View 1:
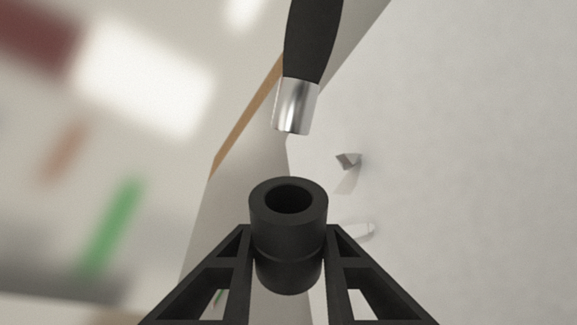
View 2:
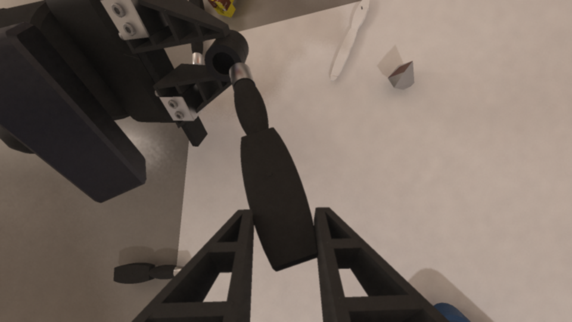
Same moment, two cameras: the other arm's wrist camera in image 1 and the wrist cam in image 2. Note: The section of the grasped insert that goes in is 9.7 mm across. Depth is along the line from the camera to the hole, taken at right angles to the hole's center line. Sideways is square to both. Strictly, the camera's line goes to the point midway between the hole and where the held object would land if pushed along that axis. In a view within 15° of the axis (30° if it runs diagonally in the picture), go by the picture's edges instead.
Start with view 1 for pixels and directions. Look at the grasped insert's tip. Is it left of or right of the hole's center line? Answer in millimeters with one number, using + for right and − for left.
0
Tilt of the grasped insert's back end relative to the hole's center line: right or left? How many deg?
12° right
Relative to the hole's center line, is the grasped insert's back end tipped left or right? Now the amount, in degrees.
12° right
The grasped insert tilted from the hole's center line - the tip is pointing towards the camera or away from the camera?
towards
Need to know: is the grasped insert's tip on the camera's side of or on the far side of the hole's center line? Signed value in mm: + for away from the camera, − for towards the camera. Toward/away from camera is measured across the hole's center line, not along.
11
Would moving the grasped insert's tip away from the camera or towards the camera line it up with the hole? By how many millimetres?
11 mm towards
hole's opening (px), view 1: (288, 197)
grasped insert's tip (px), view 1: (289, 131)
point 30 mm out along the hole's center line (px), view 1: (288, 55)
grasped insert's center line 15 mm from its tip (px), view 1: (303, 68)
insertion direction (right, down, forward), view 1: [0.00, 0.88, 0.48]
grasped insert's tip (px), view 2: (239, 72)
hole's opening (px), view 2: (223, 64)
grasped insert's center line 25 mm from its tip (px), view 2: (250, 108)
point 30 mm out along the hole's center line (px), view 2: (207, 94)
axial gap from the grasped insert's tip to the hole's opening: 12 mm
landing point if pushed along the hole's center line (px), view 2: (244, 61)
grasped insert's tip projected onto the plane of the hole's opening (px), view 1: (289, 173)
